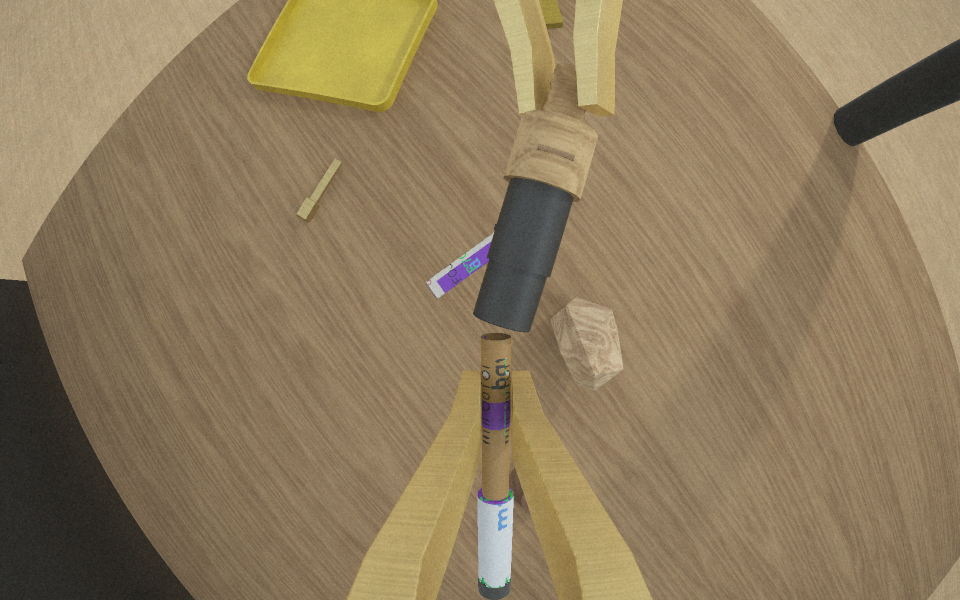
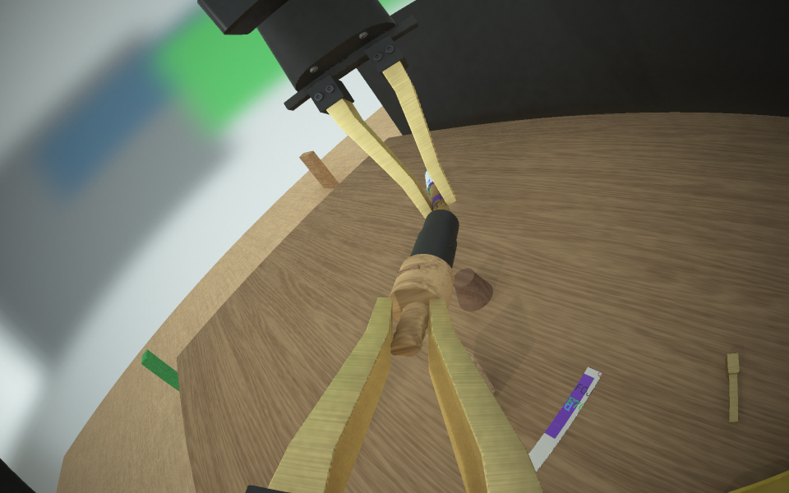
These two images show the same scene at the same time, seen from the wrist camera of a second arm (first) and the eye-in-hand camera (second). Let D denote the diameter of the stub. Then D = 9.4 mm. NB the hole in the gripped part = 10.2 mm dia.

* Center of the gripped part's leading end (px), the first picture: x=501, y=322
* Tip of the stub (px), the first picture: x=495, y=336
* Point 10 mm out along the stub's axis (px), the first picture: x=495, y=304
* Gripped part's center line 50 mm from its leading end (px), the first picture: x=547, y=168
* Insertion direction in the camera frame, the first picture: [0.01, 0.99, 0.17]
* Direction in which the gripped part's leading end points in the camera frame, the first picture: [-0.29, 0.95, 0.11]
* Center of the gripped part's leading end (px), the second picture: x=442, y=223
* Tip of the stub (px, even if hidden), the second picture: x=443, y=218
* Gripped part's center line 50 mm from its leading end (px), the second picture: x=424, y=286
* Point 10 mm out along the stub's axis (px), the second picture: x=444, y=224
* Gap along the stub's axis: 4.1 mm
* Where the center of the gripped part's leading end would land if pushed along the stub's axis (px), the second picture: x=441, y=221
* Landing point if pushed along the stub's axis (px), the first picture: x=501, y=335

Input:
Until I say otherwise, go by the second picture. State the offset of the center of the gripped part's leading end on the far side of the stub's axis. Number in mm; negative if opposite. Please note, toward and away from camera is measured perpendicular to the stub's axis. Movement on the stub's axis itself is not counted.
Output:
1.7

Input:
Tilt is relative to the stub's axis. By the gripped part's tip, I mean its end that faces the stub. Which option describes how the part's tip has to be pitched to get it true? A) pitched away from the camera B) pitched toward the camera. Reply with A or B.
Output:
A

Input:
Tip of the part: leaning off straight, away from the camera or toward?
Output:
Toward
